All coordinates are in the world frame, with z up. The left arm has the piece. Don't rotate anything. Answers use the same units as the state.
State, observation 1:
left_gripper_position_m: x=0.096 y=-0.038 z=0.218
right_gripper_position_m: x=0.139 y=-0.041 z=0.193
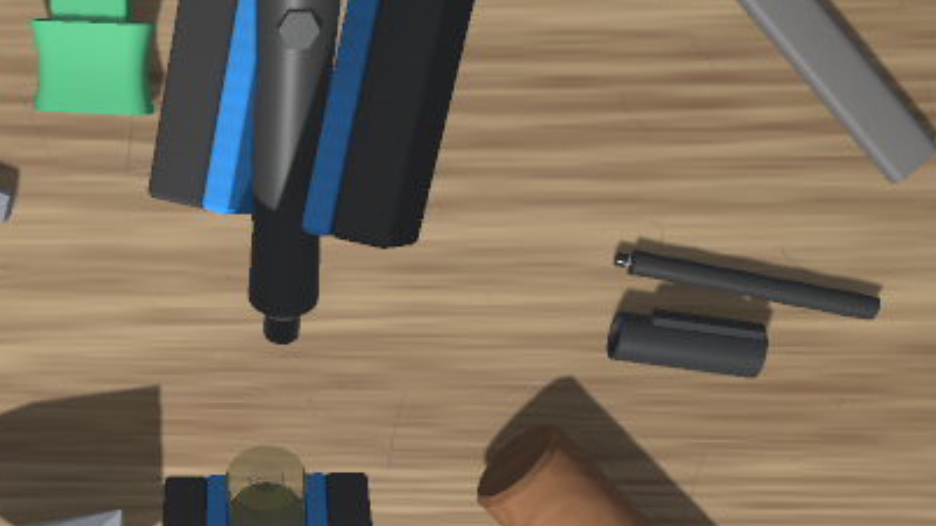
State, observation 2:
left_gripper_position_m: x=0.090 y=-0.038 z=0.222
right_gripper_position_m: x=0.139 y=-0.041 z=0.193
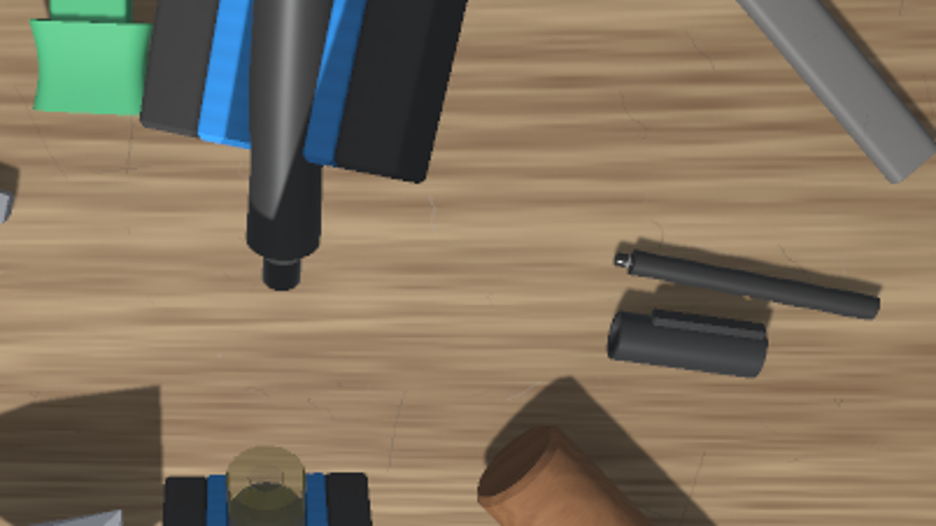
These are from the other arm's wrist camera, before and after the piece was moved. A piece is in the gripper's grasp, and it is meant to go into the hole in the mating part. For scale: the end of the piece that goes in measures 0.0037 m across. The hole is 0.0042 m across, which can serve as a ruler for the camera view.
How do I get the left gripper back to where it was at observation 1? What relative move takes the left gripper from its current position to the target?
x=0.006 y=0.000 z=-0.004
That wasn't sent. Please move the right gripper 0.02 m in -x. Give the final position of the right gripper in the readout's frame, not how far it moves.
x=0.119 y=-0.041 z=0.193
